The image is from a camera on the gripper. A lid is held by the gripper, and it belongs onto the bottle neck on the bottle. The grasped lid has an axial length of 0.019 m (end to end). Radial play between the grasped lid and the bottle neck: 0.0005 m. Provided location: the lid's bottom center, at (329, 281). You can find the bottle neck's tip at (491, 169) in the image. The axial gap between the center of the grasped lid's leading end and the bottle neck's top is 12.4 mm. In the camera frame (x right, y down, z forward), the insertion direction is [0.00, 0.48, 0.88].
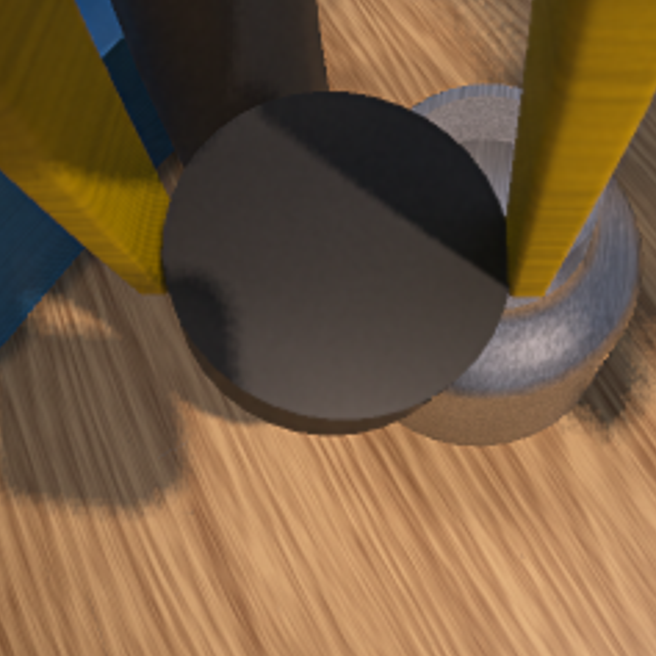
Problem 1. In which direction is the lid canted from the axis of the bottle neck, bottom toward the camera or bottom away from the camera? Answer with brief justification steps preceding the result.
If it were straight, the lid would be seen about 27° from end-on
It's seen about 20° from end-on
Its top leans 27 - 20 = 7° toward the camera, so its bottom points away from the camera
So: away
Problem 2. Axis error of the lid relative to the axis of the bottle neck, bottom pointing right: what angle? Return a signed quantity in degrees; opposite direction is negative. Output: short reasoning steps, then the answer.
Bottom at (329, 281)
10 mm back along its center line: (335, 261)
If it were straight, that would be at (320, 255)
The difference has a component of 14.0 px right
At about 5.97 px/mm, that's 14.0 / 5.97 = 2.3 mm
Its top leans asin(2.3 / 10) = 13° that way, so its bottom points left
So: -13
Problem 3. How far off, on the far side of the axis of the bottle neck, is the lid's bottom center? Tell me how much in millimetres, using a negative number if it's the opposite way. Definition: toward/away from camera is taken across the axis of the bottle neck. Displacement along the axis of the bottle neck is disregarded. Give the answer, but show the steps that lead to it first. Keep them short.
Bottom at (329, 281), bottle neck at (491, 169)
Gap along the axis ≈ 12.4 mm
Pushed straight on, it lands at (338, 308)
Its miss has a component of 130.4 px toward the camera
Scale that way ≈ 4.34 px/mm
Offset = 130.4 / 4.34 = 30.0 mm
So: -30.0
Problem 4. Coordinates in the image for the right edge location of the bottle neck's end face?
(600, 164)
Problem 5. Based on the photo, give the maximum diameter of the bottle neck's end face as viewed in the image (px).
223 px
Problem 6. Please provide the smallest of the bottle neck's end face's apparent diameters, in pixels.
184 px
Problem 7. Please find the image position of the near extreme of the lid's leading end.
(329, 436)
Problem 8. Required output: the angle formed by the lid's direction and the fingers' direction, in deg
15°
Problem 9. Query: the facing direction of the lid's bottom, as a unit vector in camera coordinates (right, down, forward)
[-0.24, 0.38, 0.89]
